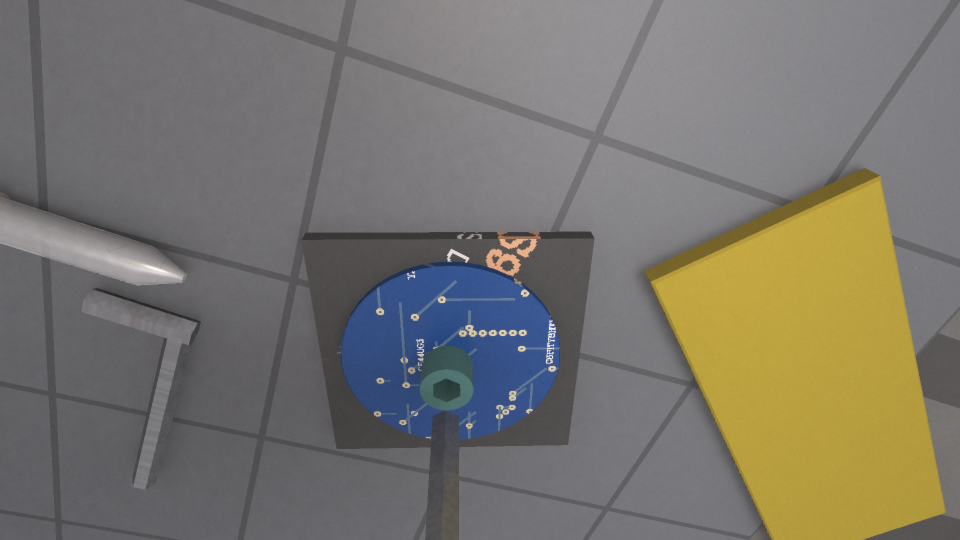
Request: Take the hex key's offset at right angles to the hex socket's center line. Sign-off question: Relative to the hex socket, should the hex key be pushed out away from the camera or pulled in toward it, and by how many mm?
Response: Out away from the camera, 1 mm
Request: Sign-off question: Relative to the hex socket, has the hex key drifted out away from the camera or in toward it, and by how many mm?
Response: In toward the camera, 1 mm
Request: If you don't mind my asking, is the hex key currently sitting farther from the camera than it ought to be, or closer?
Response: closer
